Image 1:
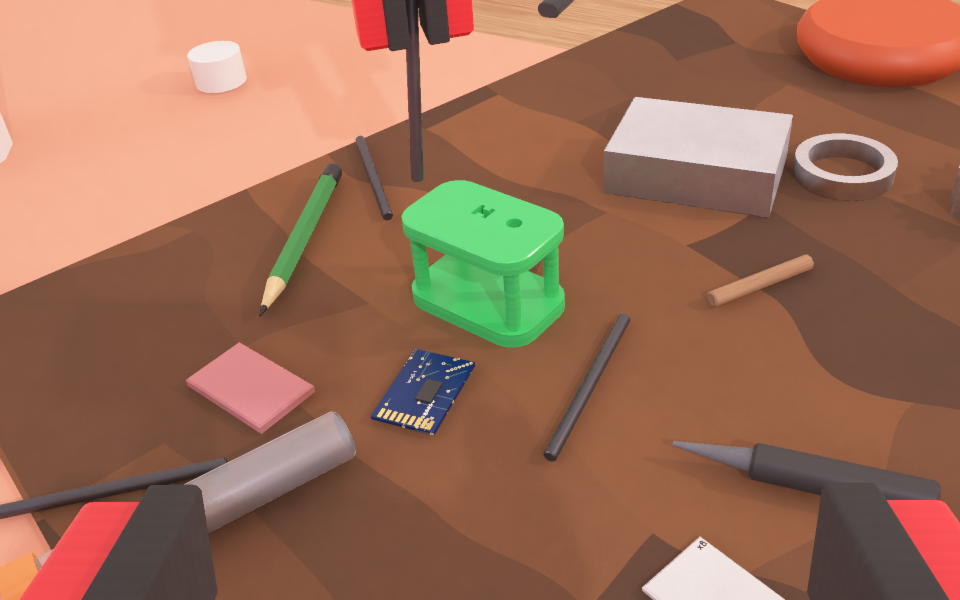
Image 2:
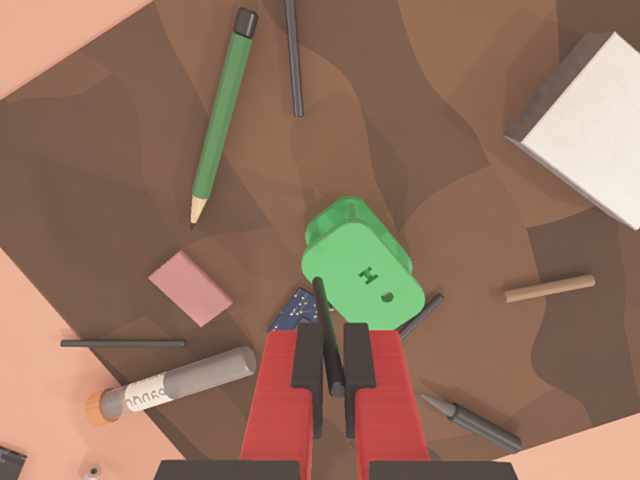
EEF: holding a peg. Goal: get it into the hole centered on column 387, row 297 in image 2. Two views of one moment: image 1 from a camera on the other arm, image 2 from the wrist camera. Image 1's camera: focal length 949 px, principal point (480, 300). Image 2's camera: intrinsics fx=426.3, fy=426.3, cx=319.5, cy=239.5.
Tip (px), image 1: (417, 180)
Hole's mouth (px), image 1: (514, 223)
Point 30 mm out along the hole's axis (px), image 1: (509, 138)
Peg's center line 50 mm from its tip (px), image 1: (411, 18)
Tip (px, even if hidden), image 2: (317, 281)
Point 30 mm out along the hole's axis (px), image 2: (398, 343)
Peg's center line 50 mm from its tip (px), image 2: (331, 355)
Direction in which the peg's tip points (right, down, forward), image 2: [-0.07, -0.27, 0.96]
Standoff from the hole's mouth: 13 mm
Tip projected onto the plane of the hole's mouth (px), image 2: (318, 265)
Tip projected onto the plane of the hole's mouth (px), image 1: (421, 214)

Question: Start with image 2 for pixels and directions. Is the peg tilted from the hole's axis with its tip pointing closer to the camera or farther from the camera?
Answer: Farther

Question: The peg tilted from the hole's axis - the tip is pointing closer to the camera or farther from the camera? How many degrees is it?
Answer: Farther, 7°

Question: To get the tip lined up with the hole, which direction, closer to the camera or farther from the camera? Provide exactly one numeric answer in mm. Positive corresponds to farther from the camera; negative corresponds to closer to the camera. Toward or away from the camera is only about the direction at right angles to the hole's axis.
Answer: 17

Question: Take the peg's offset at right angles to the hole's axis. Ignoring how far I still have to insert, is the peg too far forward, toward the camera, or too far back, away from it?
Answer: It's too far forward.
